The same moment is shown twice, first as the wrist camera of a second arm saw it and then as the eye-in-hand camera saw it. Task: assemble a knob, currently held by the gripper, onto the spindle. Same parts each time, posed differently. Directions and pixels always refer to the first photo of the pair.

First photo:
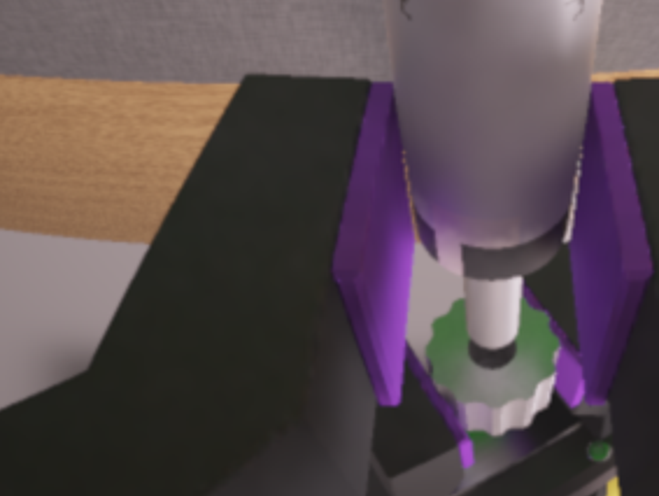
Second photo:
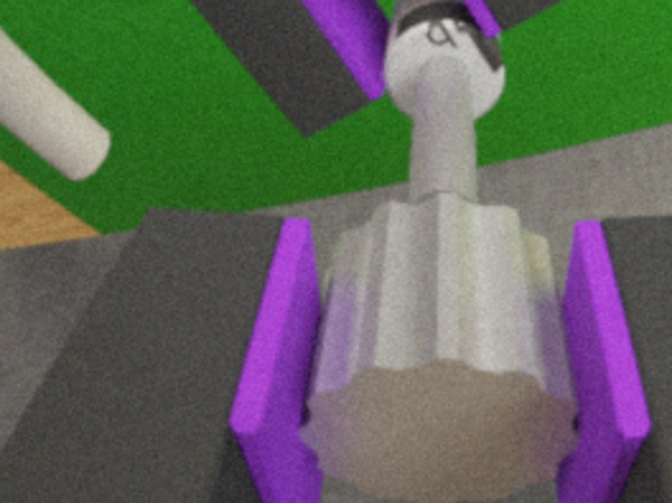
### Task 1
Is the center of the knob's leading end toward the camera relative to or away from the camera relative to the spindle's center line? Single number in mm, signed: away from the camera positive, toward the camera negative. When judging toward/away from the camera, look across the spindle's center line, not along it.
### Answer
0.0
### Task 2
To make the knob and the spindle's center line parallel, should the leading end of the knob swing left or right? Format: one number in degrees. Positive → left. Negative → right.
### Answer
0
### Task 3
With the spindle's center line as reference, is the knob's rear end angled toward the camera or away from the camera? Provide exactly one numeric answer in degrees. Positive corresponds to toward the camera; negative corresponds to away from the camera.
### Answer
0
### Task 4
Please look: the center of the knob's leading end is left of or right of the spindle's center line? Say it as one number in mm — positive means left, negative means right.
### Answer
0.0

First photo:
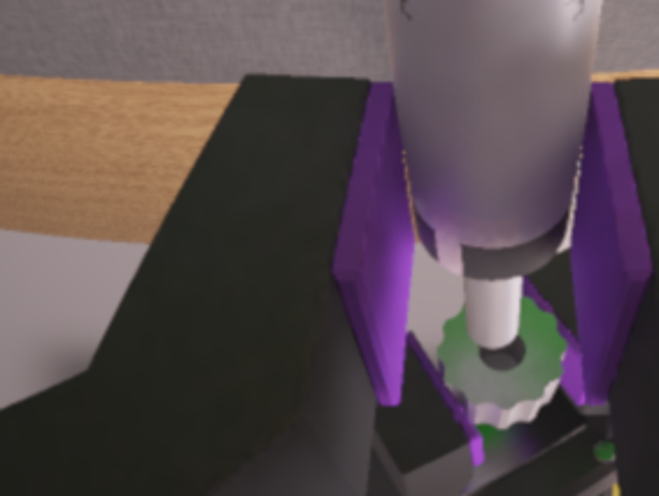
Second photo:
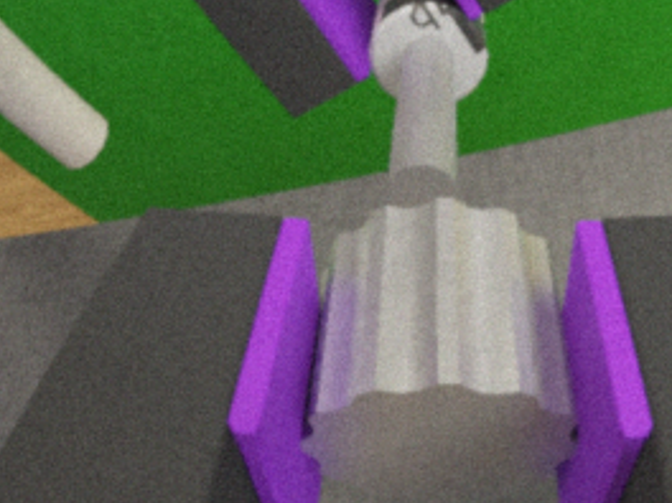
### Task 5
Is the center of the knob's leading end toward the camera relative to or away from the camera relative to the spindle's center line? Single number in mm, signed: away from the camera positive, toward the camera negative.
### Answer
0.9
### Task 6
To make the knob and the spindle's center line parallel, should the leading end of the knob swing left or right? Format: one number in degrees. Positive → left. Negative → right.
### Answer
2
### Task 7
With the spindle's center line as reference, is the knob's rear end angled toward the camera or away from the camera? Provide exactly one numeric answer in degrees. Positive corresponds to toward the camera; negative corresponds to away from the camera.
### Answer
-4
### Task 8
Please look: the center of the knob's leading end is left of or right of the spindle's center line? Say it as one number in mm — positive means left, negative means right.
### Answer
-1.3

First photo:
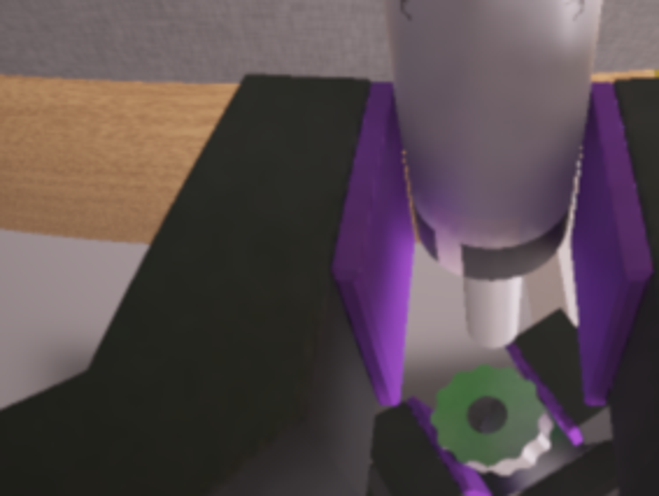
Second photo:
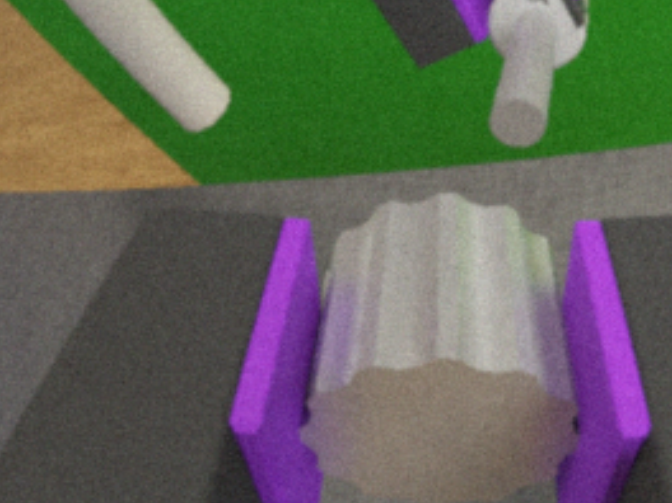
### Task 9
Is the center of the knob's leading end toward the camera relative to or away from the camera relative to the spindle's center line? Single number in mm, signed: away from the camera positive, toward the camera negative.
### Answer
-3.8
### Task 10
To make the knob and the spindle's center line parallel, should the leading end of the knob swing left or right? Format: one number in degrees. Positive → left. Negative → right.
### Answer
-10
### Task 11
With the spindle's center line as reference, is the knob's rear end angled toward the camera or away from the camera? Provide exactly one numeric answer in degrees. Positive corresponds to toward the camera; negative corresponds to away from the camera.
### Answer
-5
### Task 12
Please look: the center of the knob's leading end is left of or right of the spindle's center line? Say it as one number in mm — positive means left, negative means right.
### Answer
0.8

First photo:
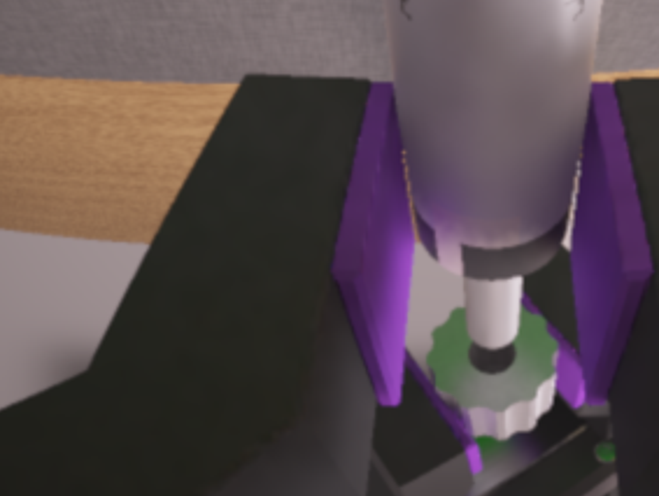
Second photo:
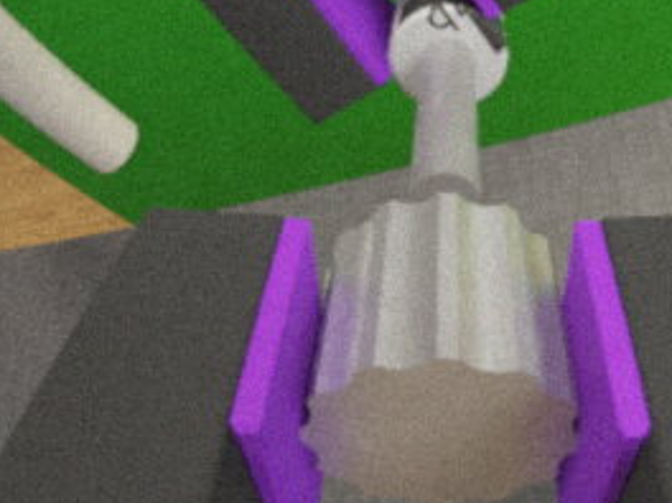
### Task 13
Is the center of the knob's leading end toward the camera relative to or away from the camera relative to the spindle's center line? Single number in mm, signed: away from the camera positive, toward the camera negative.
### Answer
0.0
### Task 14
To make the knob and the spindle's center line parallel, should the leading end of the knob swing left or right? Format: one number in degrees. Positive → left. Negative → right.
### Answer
-2
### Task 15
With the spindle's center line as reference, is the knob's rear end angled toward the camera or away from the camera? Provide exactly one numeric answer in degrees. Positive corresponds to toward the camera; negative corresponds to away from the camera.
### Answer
1
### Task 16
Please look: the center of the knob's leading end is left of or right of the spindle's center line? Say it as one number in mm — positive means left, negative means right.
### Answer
0.0

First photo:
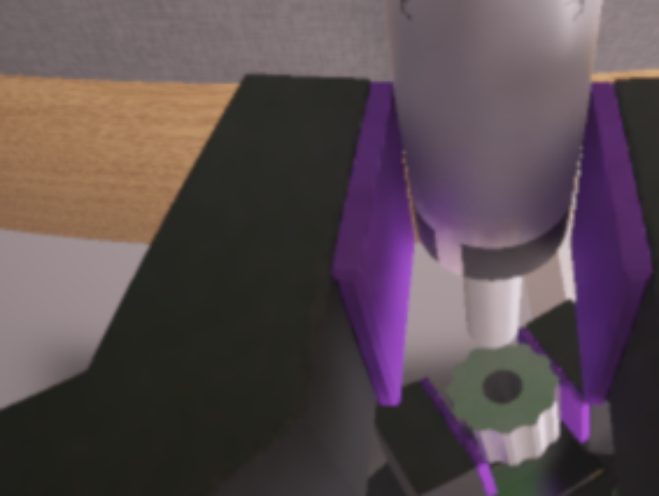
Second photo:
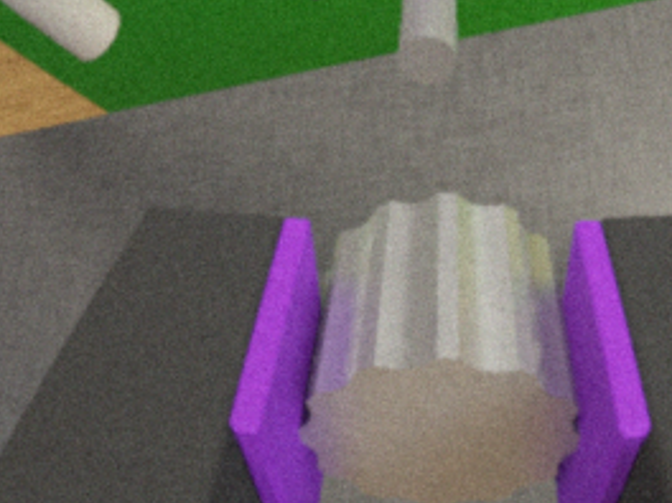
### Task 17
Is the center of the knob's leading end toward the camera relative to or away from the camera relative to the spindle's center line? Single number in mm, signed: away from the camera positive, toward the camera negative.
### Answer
1.0
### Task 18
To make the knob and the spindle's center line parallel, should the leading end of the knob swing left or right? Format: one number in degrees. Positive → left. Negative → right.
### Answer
-6
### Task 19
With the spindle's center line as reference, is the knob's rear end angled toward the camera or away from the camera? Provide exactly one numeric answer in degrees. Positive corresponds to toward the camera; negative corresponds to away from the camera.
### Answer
9
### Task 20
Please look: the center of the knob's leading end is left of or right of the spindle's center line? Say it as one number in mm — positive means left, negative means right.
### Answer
-1.6
